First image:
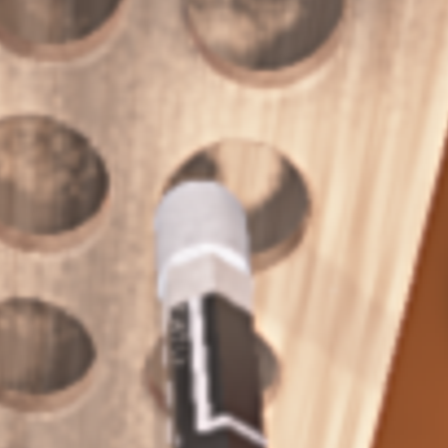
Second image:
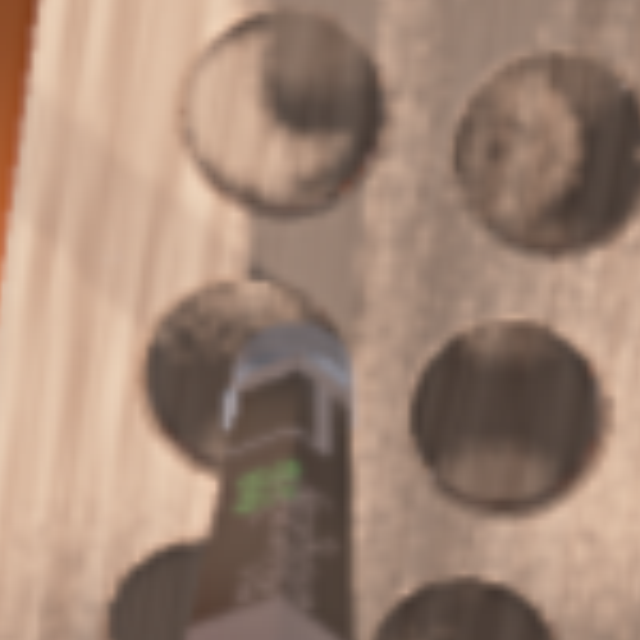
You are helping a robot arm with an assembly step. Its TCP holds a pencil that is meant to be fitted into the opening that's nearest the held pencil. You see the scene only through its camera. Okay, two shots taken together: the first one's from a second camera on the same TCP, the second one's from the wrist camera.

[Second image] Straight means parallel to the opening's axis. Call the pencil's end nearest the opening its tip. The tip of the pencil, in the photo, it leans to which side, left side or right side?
right
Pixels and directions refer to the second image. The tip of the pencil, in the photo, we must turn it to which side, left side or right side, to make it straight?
left
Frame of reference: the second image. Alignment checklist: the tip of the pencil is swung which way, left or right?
right
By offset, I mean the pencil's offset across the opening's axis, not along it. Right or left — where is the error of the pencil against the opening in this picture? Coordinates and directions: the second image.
Right
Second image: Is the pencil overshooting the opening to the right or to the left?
right
